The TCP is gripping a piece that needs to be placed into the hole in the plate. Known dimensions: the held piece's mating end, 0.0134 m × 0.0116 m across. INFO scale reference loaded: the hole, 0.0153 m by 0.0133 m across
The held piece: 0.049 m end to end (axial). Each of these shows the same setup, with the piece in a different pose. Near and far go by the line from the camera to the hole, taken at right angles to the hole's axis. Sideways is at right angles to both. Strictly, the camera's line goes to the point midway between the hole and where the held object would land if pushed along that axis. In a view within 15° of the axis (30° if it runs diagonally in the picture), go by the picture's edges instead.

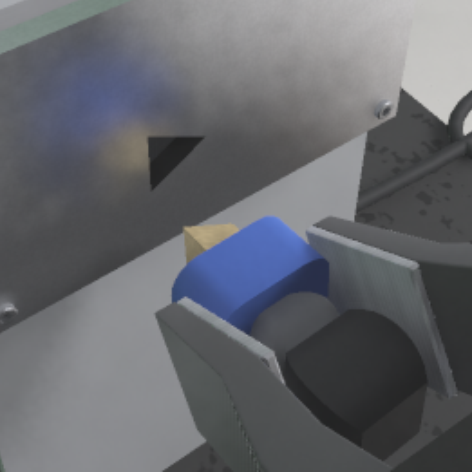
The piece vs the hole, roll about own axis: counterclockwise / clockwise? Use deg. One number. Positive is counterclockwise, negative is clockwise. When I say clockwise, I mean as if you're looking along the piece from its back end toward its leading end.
0
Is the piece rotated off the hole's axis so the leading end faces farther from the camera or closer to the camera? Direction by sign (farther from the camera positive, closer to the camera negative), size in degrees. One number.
+3
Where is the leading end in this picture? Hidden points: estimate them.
(200, 241)
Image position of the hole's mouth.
(168, 155)
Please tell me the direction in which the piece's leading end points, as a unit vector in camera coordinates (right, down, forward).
[-0.56, -0.44, 0.70]
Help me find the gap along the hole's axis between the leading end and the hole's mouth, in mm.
11.3

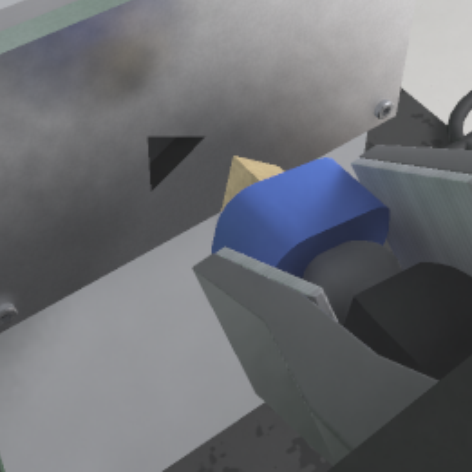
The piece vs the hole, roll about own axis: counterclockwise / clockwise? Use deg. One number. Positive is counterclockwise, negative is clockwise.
-11
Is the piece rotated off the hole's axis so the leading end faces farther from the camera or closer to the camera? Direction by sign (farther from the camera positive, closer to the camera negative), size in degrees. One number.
0
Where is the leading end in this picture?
(243, 177)
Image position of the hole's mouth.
(168, 155)
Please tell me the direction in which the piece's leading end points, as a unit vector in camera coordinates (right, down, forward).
[-0.54, -0.51, 0.67]
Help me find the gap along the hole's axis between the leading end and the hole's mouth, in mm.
18.9
